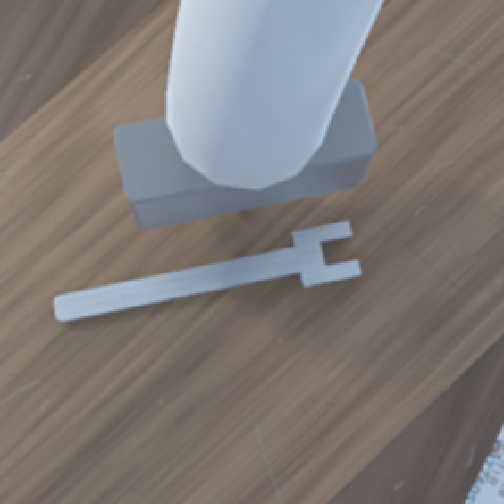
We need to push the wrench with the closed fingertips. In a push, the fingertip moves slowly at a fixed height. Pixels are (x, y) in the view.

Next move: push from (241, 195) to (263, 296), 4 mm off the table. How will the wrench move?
It slides, and turns clockwise by about 20° (seen from above).
